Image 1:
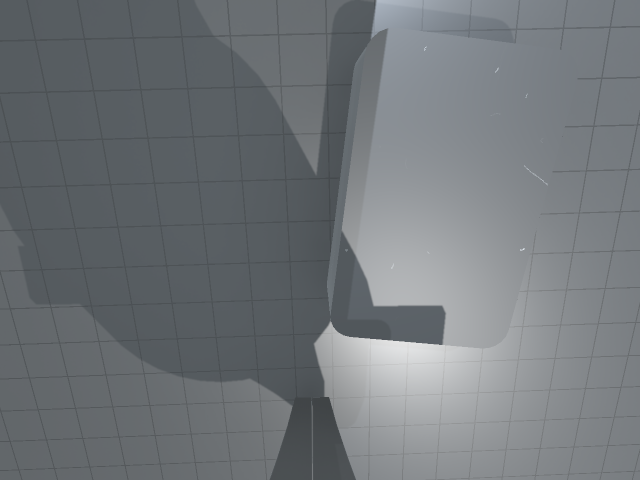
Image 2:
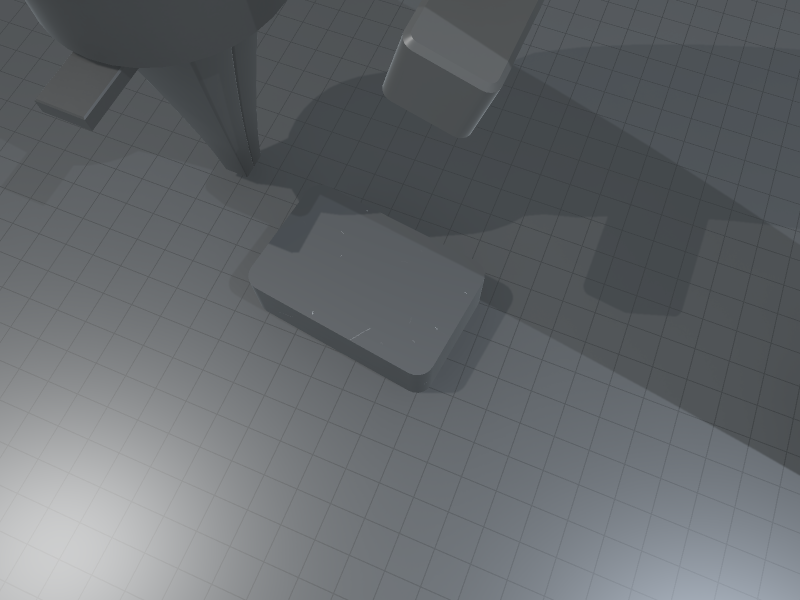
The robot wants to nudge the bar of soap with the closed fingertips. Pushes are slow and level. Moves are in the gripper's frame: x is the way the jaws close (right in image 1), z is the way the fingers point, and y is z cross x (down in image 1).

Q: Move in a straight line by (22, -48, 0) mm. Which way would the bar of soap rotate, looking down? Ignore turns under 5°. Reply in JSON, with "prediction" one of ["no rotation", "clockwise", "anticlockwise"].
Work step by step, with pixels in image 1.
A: The push goes from (312, 407) to (377, 284).
In image 1, it goes mostly up.
The center of mass is at (430, 199). Projected to the push's height, it's at (423, 195).
The push's line passes through the center of mass.
Pushing up, through the center of mass, slides it with almost no turn.
Answer: {"prediction": "no rotation"}

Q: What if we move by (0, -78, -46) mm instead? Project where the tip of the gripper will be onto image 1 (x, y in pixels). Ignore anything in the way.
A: (310, 238)
